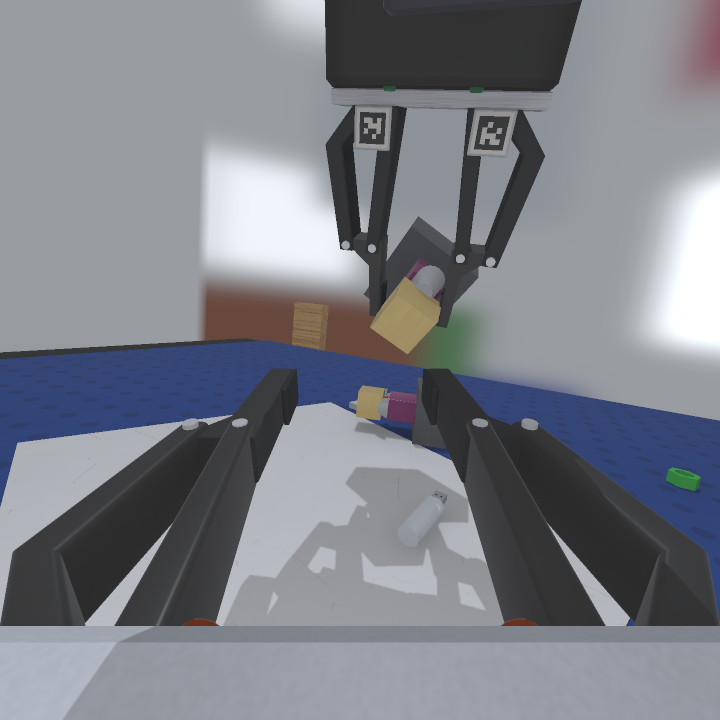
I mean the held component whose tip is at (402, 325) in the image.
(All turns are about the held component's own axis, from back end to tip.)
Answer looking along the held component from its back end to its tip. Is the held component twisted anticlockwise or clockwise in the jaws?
Anticlockwise
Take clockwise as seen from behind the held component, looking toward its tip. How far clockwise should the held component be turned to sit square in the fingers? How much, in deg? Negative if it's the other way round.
30
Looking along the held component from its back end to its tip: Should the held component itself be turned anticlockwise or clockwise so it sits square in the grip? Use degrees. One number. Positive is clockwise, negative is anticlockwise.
30
